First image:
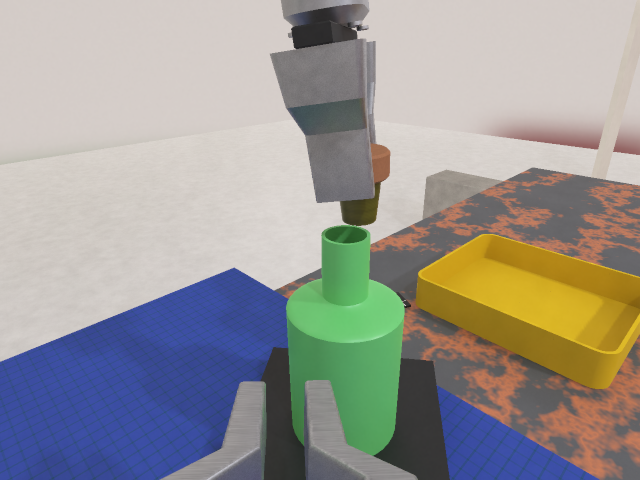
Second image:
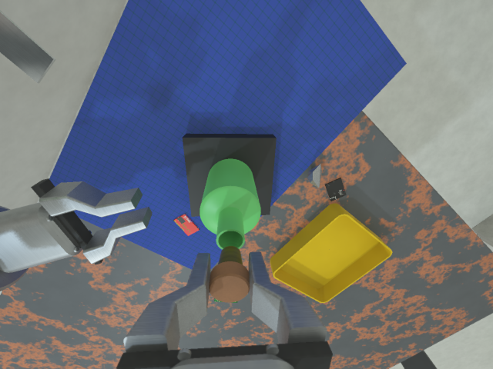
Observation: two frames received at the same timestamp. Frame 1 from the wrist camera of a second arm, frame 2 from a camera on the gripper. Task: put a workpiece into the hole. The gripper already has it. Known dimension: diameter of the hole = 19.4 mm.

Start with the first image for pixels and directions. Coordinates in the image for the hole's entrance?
(345, 234)
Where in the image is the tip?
(359, 218)
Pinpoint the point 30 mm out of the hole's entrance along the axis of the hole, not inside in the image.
(346, 170)
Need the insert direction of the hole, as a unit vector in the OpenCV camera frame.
[0.01, 0.91, 0.41]
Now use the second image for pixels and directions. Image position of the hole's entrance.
(230, 240)
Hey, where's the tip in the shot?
(230, 253)
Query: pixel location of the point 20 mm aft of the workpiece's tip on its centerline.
(229, 275)
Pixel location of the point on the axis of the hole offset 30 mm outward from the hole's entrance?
(230, 272)
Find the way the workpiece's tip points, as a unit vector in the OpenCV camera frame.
[-0.04, -0.41, 0.91]
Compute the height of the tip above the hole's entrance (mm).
7.9
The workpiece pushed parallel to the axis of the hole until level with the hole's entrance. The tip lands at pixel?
(230, 246)
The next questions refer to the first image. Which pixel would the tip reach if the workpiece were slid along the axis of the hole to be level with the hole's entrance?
(358, 235)
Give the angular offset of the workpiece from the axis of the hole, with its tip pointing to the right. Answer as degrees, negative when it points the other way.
2
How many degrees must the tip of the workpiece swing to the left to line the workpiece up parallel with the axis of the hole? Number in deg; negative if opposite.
2
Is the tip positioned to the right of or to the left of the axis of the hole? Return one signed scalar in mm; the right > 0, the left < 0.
5.8
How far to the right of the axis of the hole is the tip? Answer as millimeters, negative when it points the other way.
5.8
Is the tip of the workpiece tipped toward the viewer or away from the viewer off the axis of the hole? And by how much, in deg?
2° away
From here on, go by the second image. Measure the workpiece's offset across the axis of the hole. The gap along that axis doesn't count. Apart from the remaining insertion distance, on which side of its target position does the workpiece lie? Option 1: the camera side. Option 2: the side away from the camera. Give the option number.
2
